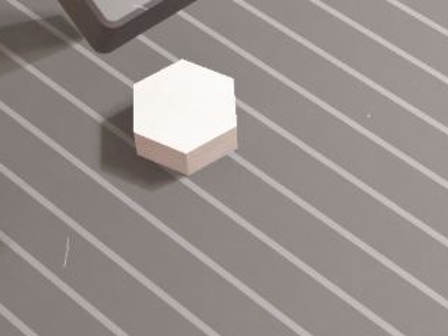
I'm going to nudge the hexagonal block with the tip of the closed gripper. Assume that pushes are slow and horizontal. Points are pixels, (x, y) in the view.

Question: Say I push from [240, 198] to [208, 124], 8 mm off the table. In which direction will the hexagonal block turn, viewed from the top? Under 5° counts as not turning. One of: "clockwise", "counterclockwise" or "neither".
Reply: counterclockwise
